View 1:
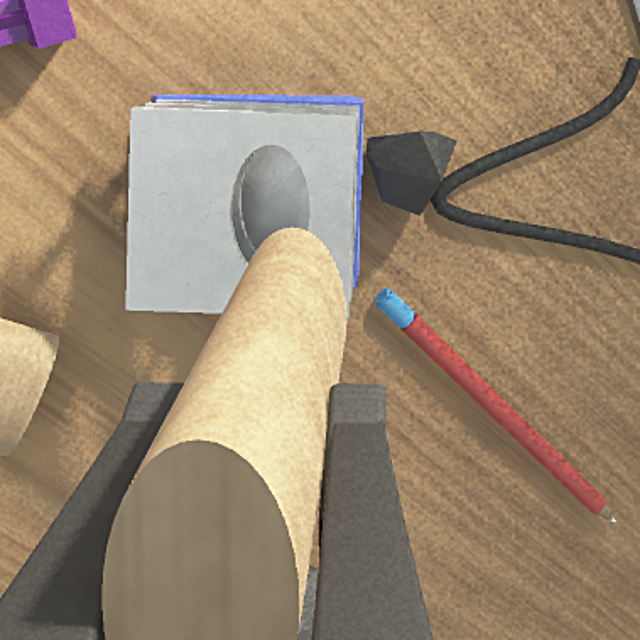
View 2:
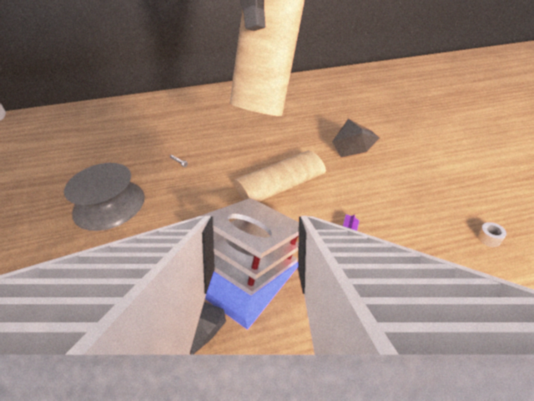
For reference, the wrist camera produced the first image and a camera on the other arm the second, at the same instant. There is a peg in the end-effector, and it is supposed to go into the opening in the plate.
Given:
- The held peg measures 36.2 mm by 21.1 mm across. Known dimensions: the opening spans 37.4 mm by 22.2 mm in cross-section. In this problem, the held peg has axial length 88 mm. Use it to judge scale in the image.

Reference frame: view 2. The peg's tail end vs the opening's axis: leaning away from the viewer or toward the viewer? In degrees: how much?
away, 2.0 degrees
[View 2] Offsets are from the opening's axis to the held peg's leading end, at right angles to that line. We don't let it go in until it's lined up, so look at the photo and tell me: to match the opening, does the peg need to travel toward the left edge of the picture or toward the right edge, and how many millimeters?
Toward the right edge, 12 mm
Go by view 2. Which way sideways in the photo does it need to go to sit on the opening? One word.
right
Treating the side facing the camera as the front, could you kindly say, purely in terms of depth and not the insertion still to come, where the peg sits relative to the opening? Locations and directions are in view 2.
In front of it
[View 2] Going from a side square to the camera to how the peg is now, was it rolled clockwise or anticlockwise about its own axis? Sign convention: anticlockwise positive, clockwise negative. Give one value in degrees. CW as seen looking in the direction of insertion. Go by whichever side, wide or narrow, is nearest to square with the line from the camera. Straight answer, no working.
-33.7
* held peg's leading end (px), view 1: (292, 318)
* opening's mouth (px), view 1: (269, 211)
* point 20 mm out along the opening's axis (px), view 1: (260, 225)
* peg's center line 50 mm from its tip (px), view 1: (253, 438)
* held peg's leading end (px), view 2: (255, 109)
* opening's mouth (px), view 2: (249, 225)
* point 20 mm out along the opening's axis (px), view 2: (255, 200)
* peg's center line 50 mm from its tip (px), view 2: (270, 18)
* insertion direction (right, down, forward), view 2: [-0.21, 0.90, 0.37]
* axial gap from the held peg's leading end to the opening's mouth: 0.083 m
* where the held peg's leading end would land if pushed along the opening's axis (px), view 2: (231, 228)
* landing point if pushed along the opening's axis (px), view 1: (322, 231)
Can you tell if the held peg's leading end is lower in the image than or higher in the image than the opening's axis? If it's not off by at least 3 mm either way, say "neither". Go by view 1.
lower
